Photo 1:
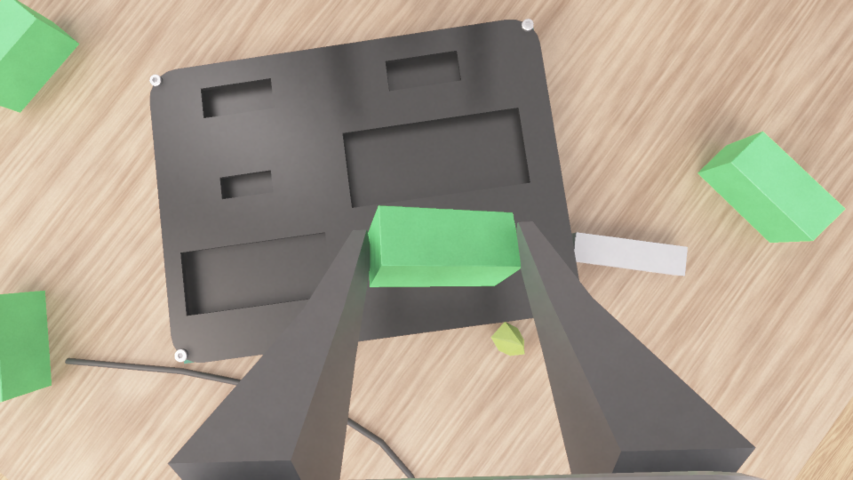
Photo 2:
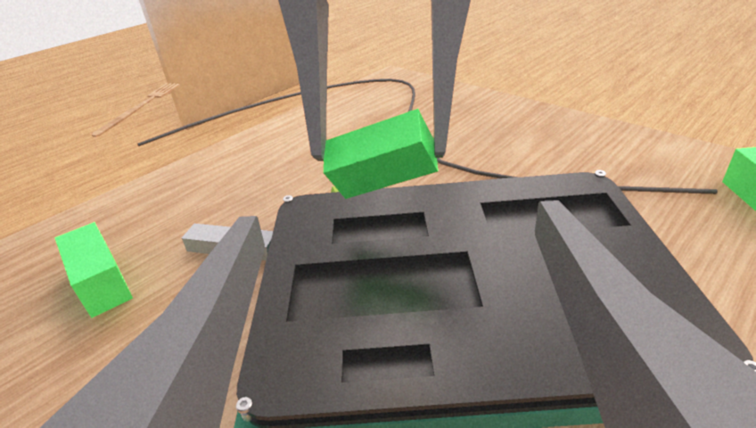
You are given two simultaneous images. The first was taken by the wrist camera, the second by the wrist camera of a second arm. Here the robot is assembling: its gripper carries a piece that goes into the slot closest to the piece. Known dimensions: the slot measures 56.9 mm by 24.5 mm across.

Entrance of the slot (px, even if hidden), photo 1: (448, 247)
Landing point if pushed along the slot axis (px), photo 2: (393, 220)
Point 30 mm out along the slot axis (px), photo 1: (449, 245)
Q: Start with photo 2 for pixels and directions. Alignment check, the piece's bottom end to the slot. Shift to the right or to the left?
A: Left
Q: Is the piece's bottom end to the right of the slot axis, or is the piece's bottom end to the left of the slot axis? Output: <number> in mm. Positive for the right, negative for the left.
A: 8.8
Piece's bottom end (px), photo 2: (389, 169)
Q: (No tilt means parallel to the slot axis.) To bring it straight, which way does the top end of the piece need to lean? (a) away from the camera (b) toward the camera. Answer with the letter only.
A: a
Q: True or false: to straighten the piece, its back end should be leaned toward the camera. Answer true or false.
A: false
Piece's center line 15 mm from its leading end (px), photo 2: (378, 154)
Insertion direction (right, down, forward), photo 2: [0.08, 0.80, 0.59]
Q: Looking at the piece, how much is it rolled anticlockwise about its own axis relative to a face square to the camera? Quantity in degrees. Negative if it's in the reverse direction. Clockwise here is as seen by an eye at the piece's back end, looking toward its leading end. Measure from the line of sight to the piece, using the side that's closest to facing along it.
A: -24
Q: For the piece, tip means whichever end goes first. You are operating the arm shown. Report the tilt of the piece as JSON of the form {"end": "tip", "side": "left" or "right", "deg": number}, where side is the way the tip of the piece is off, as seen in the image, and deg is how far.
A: {"end": "tip", "side": "right", "deg": 21}
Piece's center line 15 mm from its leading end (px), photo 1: (443, 247)
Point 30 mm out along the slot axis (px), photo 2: (375, 185)
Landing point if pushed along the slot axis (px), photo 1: (433, 259)
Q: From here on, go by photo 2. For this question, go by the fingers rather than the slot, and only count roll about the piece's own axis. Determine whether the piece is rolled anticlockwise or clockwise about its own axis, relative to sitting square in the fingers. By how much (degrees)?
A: 4° anticlockwise
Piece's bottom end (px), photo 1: (432, 260)
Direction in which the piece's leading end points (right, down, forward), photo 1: [-0.28, 0.41, 0.87]
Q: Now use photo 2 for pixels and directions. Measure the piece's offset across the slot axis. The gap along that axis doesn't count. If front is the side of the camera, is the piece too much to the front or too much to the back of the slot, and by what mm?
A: Too much to the back, 5.5 mm.
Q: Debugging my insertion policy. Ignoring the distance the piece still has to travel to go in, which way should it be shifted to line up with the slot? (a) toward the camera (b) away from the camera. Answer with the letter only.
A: a
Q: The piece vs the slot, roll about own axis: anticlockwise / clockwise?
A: Clockwise
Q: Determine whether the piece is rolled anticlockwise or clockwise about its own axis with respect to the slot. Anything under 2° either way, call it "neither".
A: Clockwise
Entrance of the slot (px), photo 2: (379, 227)
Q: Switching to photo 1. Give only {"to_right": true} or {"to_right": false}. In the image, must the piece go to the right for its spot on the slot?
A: {"to_right": true}
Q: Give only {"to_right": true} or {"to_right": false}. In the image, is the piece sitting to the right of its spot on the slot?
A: {"to_right": false}
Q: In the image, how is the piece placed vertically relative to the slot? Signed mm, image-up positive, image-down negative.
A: -6.6 mm
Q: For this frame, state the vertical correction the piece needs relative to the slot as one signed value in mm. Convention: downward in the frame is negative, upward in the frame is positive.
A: +6.6 mm
